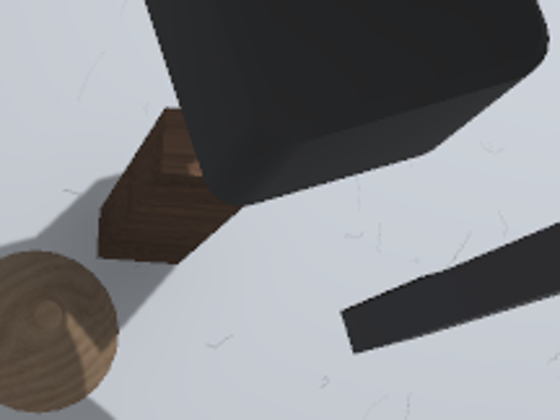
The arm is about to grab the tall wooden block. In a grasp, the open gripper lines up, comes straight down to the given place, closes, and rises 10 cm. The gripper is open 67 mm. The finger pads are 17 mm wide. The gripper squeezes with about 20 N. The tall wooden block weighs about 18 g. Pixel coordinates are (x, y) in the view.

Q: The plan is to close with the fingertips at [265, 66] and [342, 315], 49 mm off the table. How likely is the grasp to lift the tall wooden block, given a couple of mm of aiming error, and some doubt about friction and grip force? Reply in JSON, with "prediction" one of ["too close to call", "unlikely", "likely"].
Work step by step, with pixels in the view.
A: Way in: clear.
Between the pads: nothing. They close 6 mm to the side of it.
Answer: {"prediction": "unlikely"}
